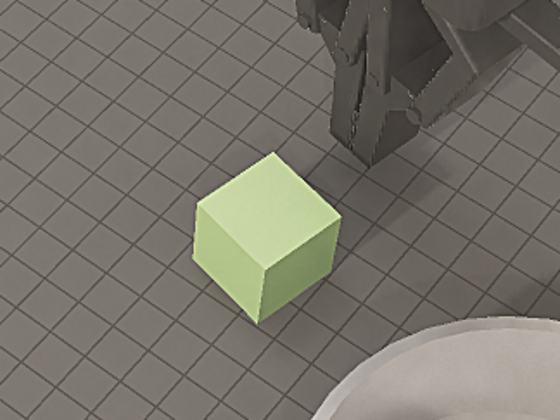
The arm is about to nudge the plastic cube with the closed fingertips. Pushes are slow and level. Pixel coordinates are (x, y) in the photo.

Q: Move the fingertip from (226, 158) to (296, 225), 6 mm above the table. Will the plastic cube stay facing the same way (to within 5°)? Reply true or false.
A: false
